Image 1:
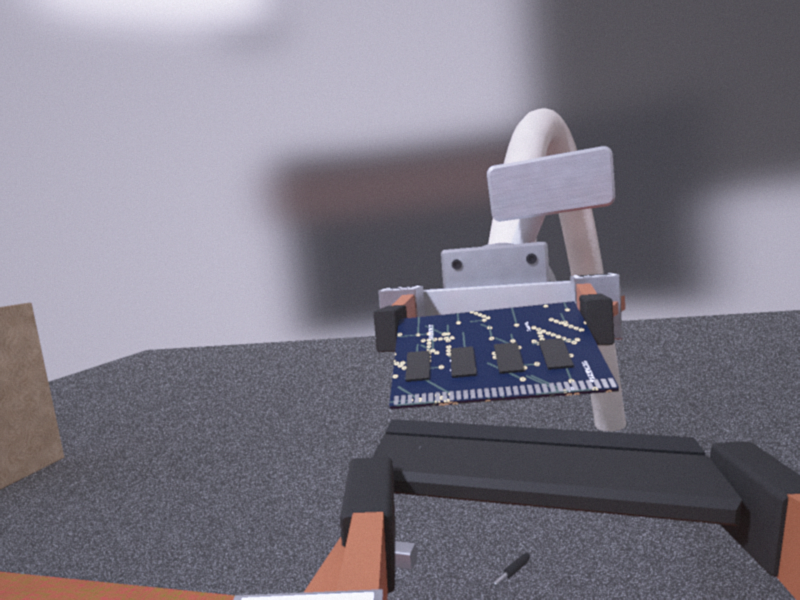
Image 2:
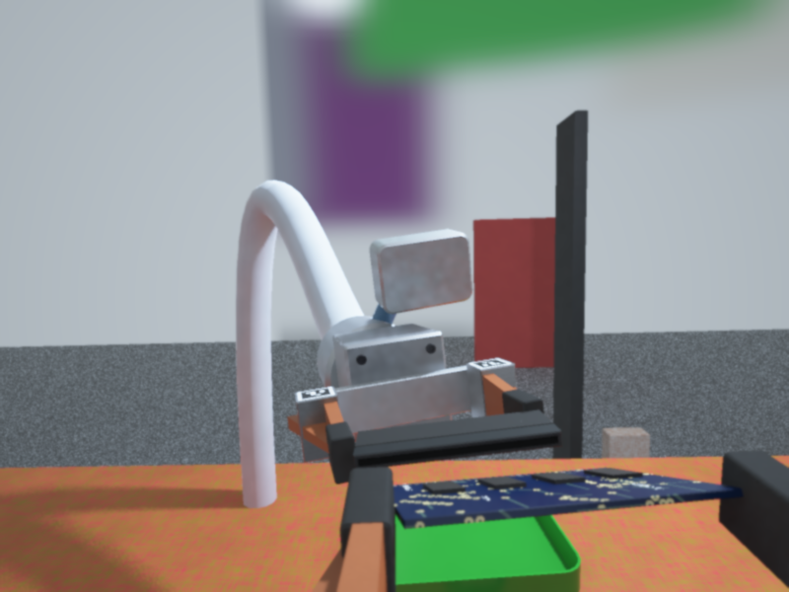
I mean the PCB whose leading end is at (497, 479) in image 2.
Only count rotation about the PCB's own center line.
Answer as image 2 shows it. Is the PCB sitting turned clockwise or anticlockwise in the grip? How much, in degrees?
1 degree anticlockwise
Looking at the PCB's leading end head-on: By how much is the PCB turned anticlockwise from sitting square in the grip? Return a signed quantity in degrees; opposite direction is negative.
-1
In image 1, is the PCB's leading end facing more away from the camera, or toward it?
Toward
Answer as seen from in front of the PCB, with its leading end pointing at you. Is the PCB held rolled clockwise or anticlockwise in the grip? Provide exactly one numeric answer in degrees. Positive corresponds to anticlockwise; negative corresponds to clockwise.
-1
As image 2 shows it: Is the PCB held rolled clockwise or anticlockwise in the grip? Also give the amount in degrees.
1 degree anticlockwise
